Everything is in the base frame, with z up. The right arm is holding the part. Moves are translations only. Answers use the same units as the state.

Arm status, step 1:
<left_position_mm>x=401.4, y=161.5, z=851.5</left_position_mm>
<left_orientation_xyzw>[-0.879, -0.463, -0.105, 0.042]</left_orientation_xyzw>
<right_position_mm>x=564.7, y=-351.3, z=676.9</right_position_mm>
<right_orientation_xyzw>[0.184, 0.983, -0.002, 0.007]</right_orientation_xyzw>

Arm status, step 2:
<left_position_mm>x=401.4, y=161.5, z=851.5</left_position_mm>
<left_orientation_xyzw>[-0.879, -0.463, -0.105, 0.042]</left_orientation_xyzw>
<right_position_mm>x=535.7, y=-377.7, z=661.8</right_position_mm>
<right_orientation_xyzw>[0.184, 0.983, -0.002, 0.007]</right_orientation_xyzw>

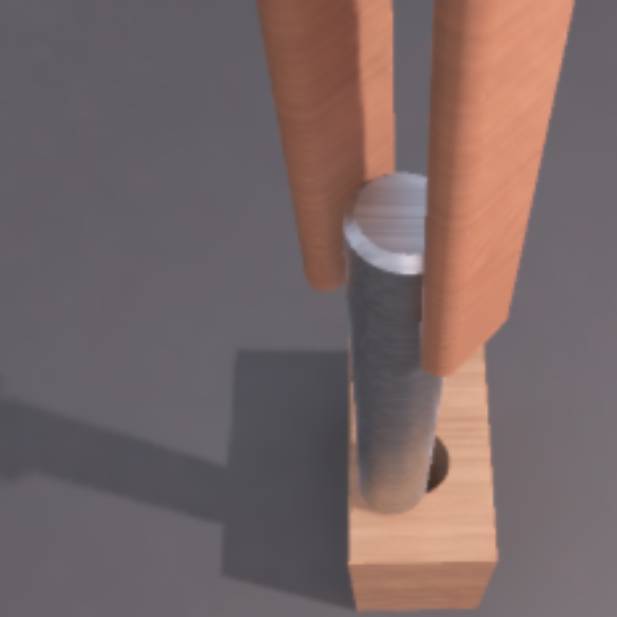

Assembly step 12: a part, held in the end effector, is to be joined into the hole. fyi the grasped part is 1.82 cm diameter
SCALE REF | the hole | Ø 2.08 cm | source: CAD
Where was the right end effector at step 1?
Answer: x=564.7, y=-351.3, z=676.9
